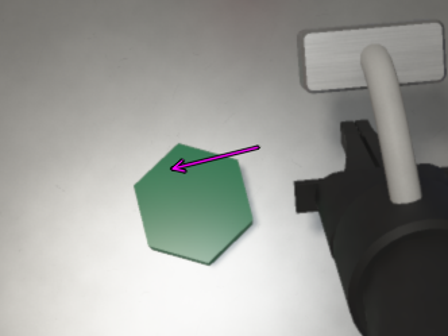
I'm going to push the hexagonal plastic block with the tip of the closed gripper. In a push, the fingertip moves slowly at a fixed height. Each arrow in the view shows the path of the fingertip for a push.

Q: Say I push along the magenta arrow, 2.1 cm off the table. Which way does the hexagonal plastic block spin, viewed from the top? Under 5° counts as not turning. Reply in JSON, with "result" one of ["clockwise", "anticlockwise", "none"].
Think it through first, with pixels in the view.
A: The push goes from (257, 147) to (173, 168).
In the view, it goes mostly left.
The center of mass is at (194, 205).
The push's line passes above the center of mass.
Pushing left, above the center of mass, turns it counterclockwise.
Answer: {"result": "anticlockwise"}
